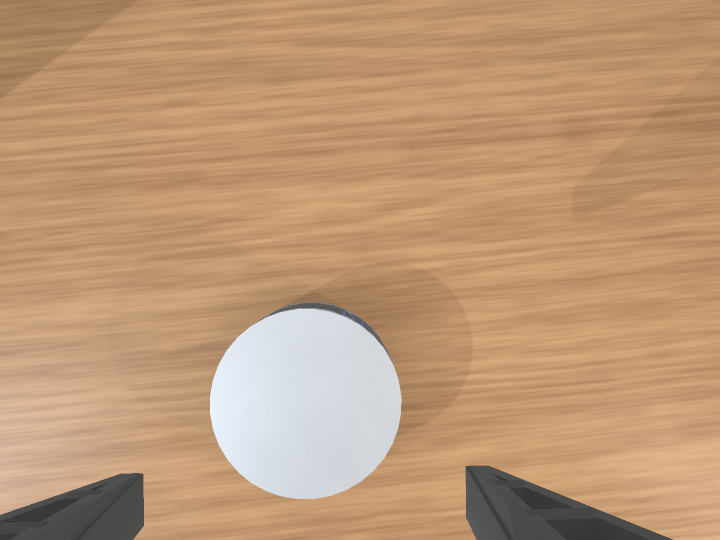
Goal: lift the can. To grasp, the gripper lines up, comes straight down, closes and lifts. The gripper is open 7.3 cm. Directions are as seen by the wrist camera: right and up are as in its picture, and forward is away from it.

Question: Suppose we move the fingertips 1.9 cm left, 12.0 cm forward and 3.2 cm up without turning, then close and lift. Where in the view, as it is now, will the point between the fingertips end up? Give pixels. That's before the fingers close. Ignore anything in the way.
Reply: (296, 308)

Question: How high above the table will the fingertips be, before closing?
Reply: 1.2 cm

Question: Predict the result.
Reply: It slips out as the fingers close.

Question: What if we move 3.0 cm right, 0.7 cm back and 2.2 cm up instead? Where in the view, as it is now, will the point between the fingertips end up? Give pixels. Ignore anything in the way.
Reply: (441, 405)

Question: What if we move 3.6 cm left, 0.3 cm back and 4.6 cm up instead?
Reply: (141, 291)
